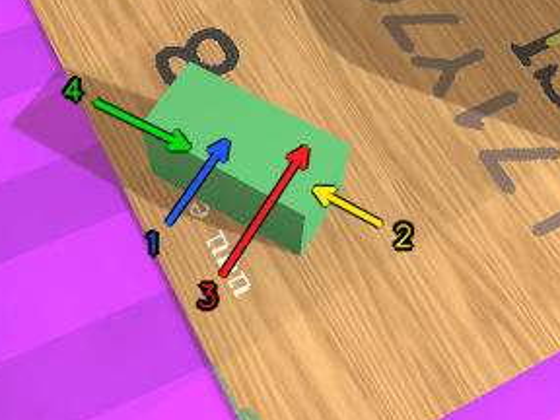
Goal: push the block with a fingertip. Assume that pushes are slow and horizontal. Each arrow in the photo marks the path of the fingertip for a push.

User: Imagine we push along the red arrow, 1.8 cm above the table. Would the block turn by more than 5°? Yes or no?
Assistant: Yes
